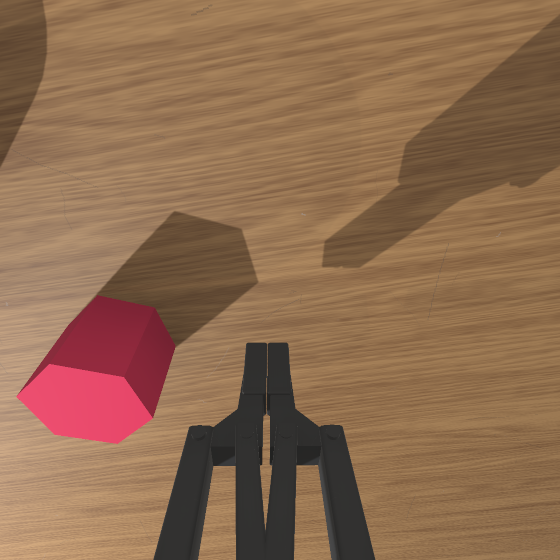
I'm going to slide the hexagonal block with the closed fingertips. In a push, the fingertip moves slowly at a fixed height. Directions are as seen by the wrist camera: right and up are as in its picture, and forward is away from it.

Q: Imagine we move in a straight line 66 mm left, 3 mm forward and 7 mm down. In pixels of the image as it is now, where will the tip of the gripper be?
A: (117, 367)

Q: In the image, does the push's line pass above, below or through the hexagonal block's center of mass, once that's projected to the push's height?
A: Above it

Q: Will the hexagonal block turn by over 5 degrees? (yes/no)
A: yes
